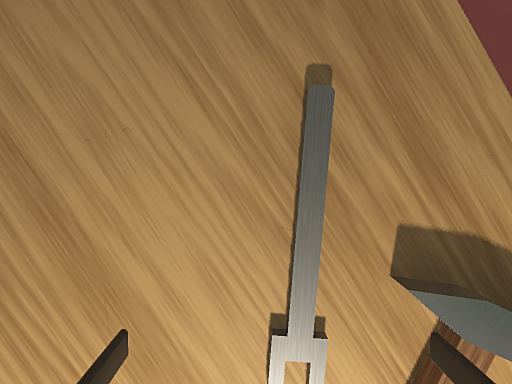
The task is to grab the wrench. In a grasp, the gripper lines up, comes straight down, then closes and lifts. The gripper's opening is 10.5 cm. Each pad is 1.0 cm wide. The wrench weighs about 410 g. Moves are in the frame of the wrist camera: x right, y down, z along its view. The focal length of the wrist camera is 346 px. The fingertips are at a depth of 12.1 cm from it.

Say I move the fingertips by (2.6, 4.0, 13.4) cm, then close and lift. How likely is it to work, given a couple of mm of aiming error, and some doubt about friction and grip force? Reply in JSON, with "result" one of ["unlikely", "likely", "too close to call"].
{"result": "too close to call"}

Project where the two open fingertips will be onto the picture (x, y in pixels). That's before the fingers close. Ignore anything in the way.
(230, 317) and (372, 318)

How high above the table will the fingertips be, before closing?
0.8 cm
